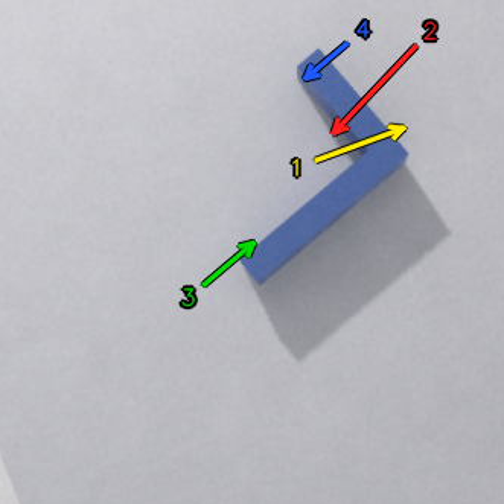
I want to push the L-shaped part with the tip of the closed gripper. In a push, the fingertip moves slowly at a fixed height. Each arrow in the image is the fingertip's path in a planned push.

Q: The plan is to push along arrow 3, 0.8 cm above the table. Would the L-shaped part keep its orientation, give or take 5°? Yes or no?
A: Yes
